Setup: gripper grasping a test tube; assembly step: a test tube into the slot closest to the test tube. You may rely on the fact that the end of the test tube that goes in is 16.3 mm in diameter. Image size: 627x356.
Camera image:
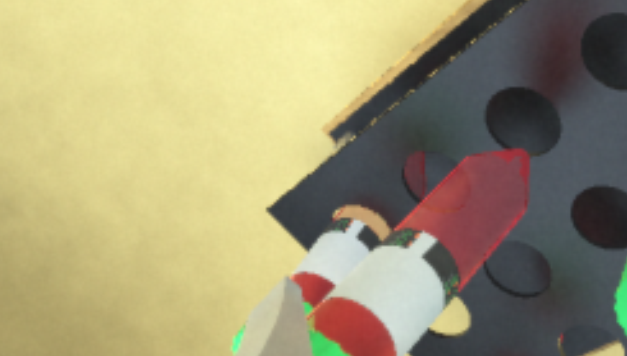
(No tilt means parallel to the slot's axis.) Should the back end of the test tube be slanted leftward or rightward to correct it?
It should be slanted rightward.

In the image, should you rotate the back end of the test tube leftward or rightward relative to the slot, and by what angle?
Rightward, 8°

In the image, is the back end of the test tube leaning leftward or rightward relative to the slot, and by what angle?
Leftward, 8°

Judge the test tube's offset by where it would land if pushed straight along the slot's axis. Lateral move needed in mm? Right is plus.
-3 mm
